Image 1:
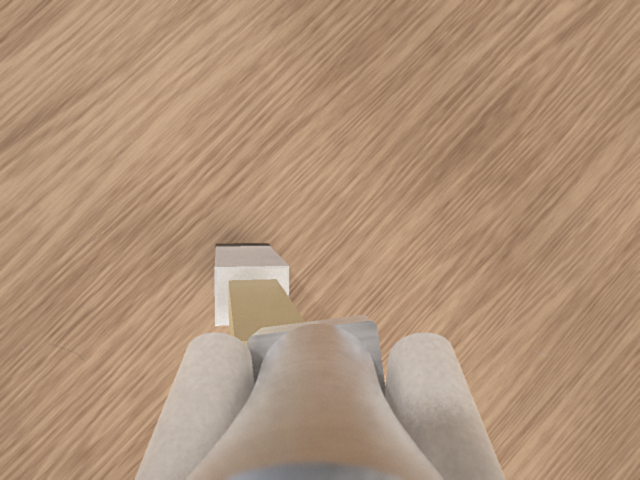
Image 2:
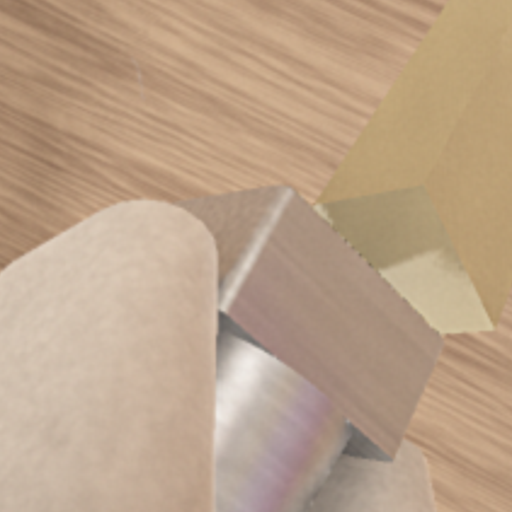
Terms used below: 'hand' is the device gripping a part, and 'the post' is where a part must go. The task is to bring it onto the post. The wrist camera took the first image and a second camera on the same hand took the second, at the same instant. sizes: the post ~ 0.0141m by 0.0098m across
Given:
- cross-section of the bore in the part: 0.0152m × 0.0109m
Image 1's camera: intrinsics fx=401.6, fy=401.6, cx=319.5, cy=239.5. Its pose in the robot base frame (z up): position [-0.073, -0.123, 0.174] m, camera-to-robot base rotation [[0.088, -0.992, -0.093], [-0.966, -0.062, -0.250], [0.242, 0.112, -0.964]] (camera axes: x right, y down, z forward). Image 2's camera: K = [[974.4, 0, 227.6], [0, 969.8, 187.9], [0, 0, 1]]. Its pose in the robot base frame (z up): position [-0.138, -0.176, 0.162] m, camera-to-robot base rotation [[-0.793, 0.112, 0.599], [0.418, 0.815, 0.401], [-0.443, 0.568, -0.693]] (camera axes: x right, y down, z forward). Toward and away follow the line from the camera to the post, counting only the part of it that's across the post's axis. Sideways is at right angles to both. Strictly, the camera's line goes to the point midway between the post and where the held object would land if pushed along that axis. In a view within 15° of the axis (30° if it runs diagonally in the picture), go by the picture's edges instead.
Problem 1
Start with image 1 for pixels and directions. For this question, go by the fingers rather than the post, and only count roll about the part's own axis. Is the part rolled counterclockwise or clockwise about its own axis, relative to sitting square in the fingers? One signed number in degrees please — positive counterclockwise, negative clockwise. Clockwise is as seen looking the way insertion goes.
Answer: +7

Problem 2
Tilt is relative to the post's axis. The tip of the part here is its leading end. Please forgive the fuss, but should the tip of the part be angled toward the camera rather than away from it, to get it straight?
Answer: Yes

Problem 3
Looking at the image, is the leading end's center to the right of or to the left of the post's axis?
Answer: Right

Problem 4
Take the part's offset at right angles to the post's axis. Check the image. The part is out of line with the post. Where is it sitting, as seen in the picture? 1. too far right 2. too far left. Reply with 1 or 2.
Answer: 1

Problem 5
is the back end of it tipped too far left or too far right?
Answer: left

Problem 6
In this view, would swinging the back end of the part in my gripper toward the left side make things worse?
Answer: Yes

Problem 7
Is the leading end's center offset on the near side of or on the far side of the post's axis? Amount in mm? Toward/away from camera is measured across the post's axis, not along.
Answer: 0.2 mm to the near side

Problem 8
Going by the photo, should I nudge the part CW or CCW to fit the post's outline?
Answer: Nudge it 7° CW.

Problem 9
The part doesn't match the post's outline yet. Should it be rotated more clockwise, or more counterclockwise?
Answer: It should be rotated more clockwise.
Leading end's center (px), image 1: (317, 364)
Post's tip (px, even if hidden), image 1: (275, 366)
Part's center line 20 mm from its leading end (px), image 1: (317, 401)
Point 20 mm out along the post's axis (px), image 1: (297, 430)
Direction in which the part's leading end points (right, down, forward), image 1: [0.00, 0.10, 1.00]
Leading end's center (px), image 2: (306, 269)
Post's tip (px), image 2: (403, 267)
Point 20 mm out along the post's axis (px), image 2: (304, 461)
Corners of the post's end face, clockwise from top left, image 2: (313, 205), (423, 184), (495, 330), (386, 338)
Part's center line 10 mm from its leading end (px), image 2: (243, 386)
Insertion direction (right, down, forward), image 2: [0.44, -0.57, 0.69]
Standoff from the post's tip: 7.0 mm
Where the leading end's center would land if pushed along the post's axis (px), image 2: (341, 213)
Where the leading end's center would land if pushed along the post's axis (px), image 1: (308, 348)

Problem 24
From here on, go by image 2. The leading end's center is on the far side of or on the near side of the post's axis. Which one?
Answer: Near side

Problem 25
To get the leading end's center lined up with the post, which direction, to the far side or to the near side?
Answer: Far side
